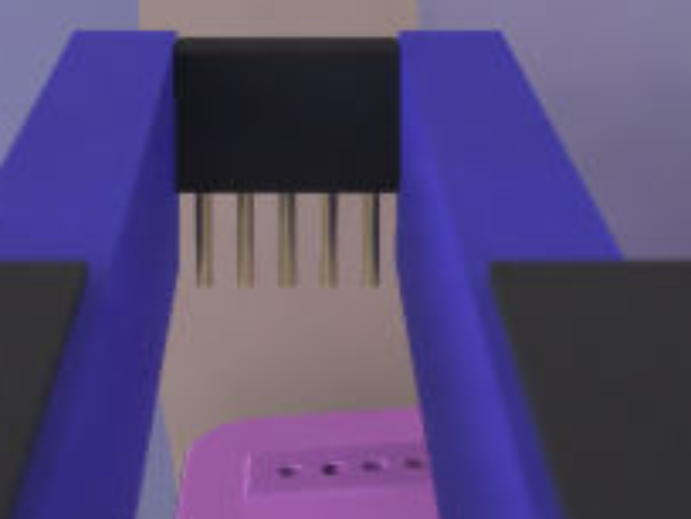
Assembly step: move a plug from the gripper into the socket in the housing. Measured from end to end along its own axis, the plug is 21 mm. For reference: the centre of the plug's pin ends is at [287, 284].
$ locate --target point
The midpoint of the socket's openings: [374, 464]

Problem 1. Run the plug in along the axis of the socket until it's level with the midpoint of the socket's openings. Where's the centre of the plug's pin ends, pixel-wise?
[301, 436]
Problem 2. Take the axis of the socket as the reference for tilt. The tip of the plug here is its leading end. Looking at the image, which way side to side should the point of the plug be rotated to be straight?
Right
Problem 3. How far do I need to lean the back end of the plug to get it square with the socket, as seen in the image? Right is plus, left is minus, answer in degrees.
-5°
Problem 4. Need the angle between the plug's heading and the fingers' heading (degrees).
90
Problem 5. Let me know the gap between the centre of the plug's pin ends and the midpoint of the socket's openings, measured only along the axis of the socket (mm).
13.9
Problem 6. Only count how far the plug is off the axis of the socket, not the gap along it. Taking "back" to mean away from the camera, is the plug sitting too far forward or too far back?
too far back
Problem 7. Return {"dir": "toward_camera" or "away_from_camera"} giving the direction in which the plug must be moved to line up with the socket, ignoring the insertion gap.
{"dir": "toward_camera"}
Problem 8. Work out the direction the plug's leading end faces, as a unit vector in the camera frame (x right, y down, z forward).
[0.00, 0.99, 0.17]
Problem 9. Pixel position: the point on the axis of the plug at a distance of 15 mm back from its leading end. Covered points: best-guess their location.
[287, 111]
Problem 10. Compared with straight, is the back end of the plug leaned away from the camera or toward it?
Away from the camera
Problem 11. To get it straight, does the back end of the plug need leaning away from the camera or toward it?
Toward the camera
